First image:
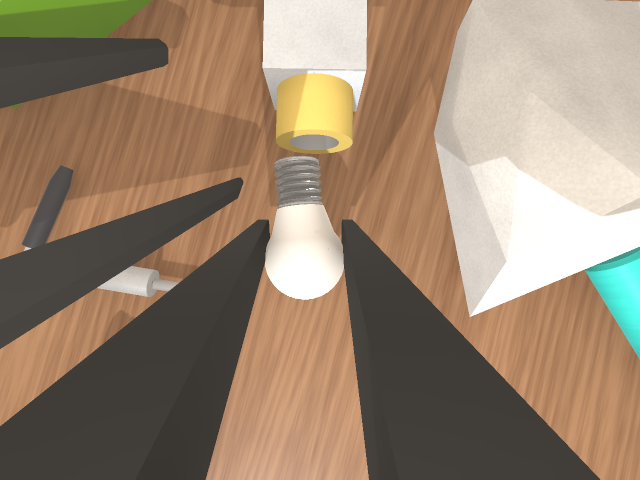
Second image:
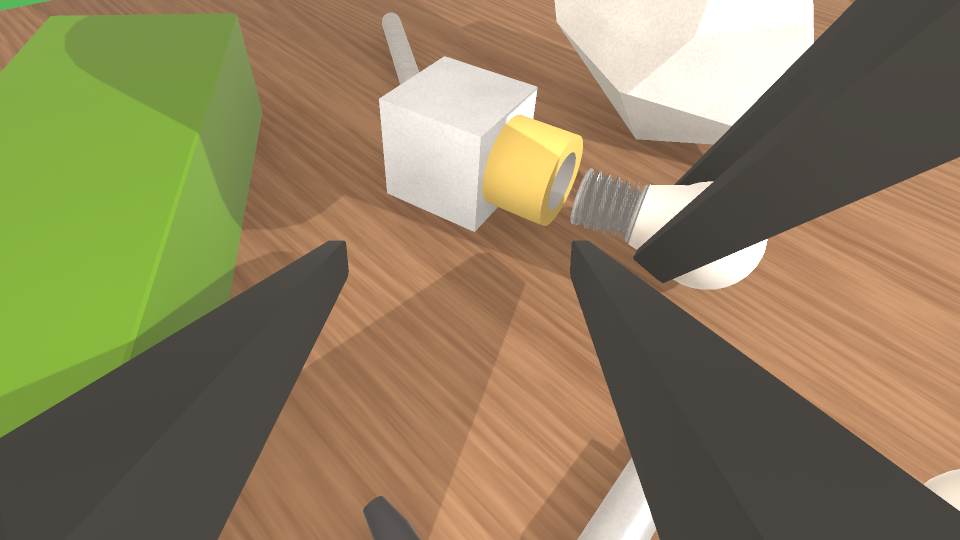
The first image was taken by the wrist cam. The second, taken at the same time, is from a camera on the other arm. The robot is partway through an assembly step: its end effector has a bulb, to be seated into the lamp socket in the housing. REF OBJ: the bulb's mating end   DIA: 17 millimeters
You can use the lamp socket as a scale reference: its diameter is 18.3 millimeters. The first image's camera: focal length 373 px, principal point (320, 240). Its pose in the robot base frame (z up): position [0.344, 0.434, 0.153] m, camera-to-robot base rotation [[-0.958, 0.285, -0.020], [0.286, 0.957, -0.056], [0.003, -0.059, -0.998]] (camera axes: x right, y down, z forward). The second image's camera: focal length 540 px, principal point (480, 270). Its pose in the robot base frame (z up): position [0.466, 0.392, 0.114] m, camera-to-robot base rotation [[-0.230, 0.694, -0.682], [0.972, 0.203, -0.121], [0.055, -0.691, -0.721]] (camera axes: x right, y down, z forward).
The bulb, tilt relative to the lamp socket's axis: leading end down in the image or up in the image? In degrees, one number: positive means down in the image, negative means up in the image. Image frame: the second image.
4
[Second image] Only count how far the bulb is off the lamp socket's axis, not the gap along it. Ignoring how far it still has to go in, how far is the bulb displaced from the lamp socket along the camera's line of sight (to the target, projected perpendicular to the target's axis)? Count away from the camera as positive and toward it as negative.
-6 mm
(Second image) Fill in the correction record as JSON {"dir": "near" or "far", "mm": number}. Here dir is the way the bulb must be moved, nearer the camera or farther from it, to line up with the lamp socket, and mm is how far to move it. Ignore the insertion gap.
{"dir": "far", "mm": 6}
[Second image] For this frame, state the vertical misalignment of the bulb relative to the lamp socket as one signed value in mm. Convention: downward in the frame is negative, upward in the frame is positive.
-2 mm
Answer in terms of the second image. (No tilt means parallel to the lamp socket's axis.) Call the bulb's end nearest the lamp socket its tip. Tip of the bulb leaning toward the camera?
Yes
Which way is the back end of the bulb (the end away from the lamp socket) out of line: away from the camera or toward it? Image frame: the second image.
Away from the camera
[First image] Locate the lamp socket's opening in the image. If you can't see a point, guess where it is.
(314, 142)
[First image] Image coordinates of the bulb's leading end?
(296, 162)
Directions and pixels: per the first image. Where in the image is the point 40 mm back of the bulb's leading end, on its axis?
(306, 272)
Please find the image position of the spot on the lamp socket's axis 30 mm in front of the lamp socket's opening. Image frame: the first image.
(313, 223)
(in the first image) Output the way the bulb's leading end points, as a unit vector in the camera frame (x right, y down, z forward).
[-0.09, -0.99, 0.06]
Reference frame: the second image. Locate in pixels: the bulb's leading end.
(580, 196)
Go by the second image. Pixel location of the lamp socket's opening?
(562, 181)
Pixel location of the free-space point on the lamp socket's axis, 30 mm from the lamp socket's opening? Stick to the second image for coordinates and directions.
(659, 219)
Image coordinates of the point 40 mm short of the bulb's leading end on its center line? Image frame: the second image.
(725, 241)
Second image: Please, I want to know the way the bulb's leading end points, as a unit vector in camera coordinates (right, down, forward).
[-0.91, -0.34, 0.26]
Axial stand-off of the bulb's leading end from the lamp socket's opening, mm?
8 mm
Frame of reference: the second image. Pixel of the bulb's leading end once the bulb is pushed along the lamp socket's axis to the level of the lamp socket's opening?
(554, 186)
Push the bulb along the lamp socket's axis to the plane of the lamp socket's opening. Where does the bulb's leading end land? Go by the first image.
(296, 140)
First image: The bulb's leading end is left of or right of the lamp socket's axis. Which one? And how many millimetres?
Left, 6 mm
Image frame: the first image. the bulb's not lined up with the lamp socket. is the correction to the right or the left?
to the right
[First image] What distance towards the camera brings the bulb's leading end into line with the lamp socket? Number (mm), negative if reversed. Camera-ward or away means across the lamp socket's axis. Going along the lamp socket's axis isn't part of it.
-2
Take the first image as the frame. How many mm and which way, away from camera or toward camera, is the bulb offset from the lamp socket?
2 mm toward the camera.
